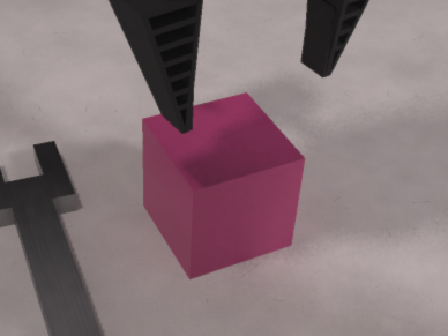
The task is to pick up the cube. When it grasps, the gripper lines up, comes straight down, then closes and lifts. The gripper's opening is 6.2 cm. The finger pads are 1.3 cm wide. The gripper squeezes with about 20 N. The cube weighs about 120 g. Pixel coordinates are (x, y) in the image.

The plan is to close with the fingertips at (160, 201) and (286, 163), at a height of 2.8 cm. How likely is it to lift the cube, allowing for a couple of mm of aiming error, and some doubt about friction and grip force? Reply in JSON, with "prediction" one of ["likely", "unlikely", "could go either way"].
{"prediction": "likely"}
